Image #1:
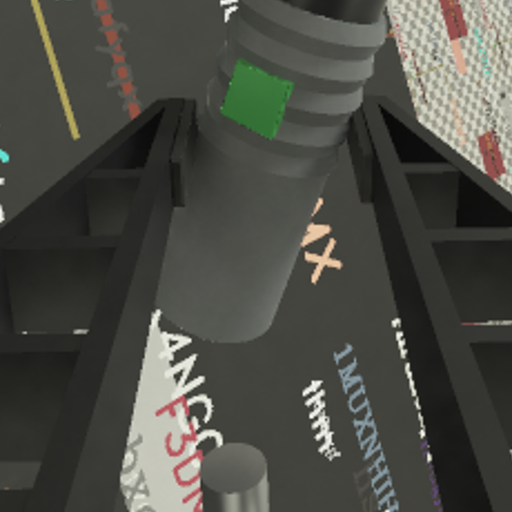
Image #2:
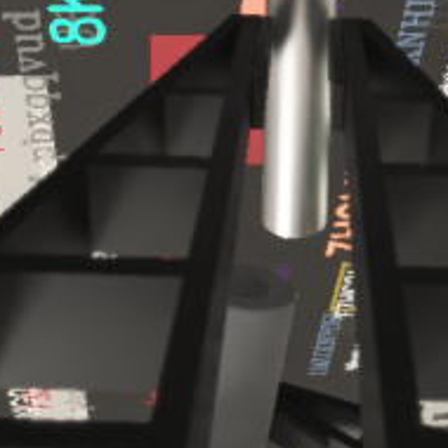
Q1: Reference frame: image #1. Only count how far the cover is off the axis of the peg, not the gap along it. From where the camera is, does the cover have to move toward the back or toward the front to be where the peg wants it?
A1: front

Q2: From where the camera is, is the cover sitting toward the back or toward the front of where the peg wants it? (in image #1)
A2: back

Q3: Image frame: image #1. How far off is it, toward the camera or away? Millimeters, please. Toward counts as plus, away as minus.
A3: -9.9 mm

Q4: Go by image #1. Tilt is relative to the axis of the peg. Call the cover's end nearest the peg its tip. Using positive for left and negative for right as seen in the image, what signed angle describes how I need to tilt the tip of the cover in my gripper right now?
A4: -19°

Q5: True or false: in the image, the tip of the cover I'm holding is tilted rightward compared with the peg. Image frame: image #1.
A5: False

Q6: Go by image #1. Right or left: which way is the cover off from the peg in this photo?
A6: It's off to the left.

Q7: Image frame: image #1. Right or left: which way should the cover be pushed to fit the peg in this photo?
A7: It should be pushed to the right.

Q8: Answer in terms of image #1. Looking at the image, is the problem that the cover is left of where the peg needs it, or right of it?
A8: It's left of it.

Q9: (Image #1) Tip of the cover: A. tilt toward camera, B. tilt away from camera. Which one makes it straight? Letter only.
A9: A
